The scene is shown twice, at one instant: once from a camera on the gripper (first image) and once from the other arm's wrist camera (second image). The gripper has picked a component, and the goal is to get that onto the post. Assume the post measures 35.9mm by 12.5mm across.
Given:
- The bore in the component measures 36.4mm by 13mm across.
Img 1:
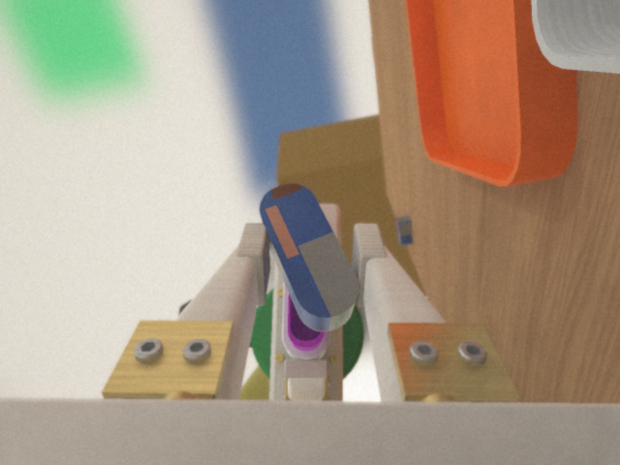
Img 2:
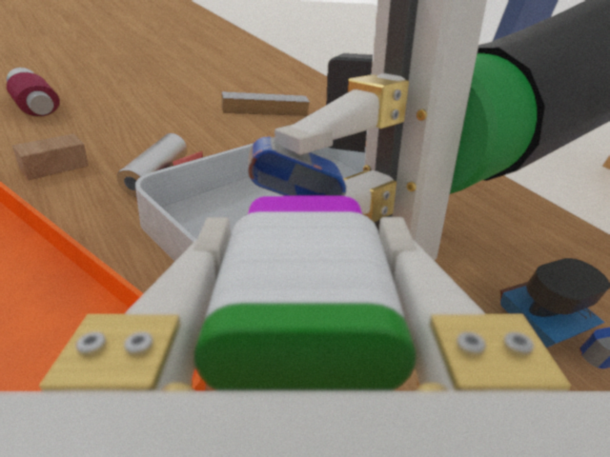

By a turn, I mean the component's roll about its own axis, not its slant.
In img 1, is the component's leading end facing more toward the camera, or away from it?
away

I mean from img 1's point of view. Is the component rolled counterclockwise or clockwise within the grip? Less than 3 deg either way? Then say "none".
counterclockwise

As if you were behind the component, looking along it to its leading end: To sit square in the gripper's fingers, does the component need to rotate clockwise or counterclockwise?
clockwise

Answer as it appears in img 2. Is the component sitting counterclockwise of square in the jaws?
no

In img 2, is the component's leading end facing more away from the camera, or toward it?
toward
